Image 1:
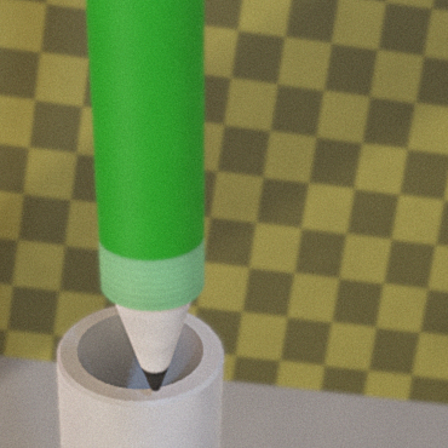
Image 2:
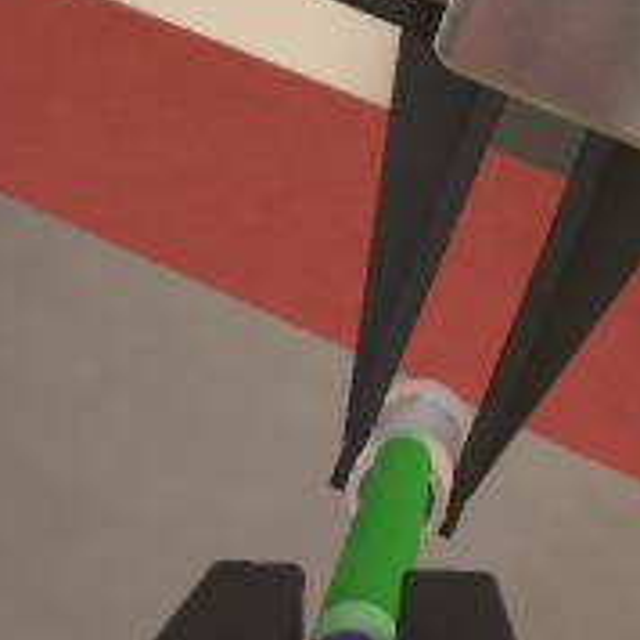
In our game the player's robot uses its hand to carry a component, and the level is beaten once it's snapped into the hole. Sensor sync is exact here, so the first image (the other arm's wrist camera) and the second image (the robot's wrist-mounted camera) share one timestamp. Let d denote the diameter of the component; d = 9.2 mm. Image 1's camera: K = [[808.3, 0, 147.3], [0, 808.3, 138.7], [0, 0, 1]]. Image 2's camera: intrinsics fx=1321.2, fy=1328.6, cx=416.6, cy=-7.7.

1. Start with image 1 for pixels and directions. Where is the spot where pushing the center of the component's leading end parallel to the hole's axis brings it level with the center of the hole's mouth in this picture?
(155, 410)
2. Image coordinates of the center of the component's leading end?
(155, 388)
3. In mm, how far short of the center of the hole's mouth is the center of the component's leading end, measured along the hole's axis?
2.6 mm
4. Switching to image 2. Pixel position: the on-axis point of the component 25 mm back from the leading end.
(399, 478)
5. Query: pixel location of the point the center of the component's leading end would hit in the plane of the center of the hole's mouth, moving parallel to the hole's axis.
(409, 441)
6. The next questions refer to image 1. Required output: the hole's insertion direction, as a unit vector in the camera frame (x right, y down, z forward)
[0.00, 0.93, 0.37]
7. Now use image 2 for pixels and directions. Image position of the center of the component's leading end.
(408, 444)
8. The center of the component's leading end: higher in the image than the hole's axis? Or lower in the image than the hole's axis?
Higher
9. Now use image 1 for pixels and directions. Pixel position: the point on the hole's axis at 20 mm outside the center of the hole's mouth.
(139, 176)
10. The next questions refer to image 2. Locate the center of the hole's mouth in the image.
(395, 498)
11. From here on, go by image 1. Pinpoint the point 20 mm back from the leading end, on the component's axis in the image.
(150, 195)
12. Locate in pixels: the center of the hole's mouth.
(140, 347)
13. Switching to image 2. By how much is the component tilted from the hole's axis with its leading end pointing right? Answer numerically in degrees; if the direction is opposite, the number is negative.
-1
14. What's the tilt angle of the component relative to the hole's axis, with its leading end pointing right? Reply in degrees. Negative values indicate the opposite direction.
-1
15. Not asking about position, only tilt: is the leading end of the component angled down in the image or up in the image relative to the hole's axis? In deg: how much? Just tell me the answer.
0 degrees
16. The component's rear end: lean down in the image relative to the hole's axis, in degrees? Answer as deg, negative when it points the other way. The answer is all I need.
0
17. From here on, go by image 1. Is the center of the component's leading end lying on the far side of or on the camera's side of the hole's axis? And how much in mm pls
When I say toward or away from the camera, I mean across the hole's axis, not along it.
9.7 mm to the camera's side
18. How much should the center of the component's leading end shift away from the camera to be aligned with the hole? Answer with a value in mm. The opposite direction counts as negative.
9.7
